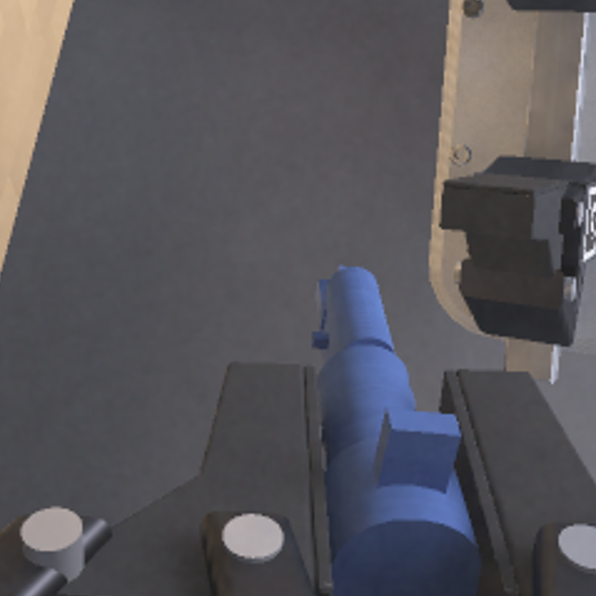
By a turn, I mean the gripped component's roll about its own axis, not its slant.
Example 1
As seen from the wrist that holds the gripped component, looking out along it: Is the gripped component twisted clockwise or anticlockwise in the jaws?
clockwise
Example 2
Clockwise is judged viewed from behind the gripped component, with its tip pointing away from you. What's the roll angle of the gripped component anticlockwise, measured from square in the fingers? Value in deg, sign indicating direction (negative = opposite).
-5.7
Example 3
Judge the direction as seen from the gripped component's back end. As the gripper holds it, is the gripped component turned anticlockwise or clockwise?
clockwise
